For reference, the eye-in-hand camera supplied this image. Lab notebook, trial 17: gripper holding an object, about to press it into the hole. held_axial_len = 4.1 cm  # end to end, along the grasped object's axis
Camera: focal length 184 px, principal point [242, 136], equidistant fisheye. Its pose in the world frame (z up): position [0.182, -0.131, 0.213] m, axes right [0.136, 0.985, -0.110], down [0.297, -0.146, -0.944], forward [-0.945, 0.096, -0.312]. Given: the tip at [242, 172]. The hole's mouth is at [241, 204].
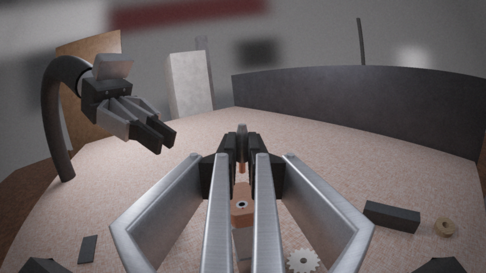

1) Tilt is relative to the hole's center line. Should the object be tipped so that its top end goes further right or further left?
left
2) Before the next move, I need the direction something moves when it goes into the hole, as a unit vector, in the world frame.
[0.00, 0.00, -1.00]
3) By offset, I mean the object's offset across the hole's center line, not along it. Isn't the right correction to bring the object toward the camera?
No
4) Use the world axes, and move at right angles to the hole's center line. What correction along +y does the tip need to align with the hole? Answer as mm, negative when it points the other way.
-4
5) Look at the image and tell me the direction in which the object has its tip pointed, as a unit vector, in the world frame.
[-0.01, -0.11, -0.99]
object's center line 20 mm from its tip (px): [242, 150]
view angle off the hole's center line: 51 degrees
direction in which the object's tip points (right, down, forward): [0.00, 0.95, 0.31]
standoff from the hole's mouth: 36 mm
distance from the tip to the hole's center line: 6 mm
